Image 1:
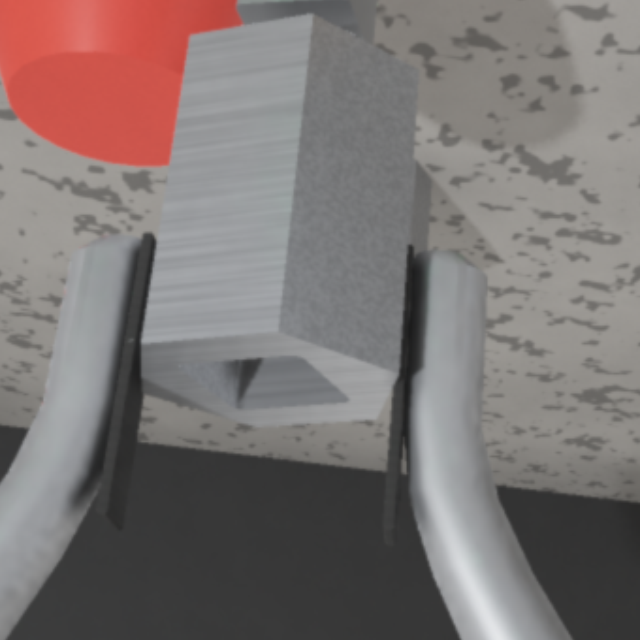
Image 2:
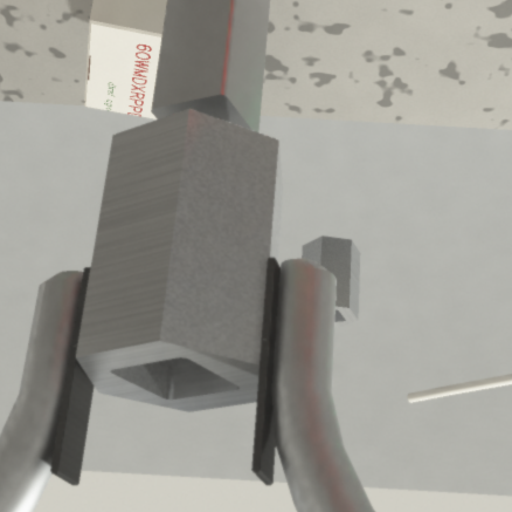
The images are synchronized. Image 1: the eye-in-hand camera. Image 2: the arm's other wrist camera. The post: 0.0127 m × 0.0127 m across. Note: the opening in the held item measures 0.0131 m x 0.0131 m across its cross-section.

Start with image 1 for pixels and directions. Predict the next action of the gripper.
Turn the held item 9 degrees clockwise, as seen from its rear end. Then push it straight on.
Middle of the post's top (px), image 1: [305, 35]
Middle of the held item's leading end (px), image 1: [299, 86]
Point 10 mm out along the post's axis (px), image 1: [296, 112]
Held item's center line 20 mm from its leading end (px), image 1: [281, 250]
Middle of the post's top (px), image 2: [205, 125]
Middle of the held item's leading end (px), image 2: [201, 162]
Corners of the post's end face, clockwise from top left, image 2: [148, 109], [224, 93], [260, 140], [188, 154]
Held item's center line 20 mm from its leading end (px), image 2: [187, 282]
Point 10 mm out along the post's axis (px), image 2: [199, 181]
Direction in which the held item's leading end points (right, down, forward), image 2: [0.06, -0.90, 0.43]
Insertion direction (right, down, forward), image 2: [0.05, -0.90, 0.43]
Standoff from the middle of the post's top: 6.6 mm
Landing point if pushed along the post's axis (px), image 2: [205, 125]
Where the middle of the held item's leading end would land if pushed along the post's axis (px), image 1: [305, 35]
